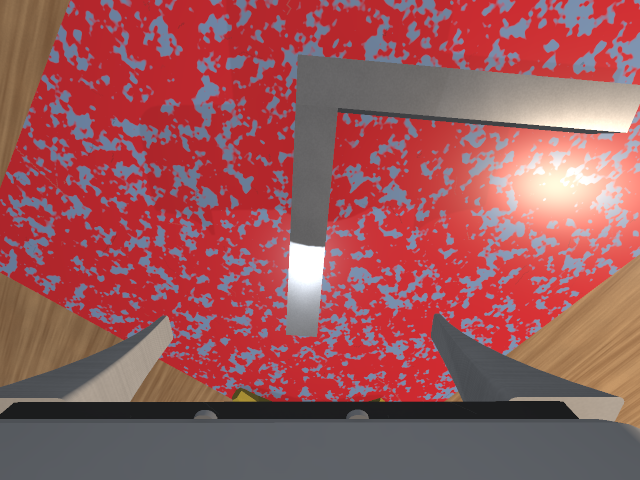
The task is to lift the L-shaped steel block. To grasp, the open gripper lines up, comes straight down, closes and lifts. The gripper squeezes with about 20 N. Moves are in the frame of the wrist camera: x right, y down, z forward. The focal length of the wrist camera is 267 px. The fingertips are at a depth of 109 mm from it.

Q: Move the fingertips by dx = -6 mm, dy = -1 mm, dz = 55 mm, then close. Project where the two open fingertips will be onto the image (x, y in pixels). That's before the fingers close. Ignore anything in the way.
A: (211, 296) and (384, 294)

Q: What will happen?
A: It swings in the fingers, since they grip too far from its center of mass.

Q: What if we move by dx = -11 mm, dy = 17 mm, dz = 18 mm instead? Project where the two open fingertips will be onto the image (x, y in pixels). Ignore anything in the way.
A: (168, 349) and (391, 348)

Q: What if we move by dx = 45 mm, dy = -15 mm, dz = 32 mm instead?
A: (289, 279) and (493, 277)

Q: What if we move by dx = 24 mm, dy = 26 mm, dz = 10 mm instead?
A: (236, 377) and (476, 376)

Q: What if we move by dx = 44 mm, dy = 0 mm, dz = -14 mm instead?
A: (271, 339) and (573, 337)

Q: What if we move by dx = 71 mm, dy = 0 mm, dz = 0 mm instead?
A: (343, 326) and (607, 325)

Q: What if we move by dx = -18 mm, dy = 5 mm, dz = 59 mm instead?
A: (194, 304) and (364, 303)

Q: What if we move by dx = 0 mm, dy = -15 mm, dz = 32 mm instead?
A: (204, 279) and (406, 277)
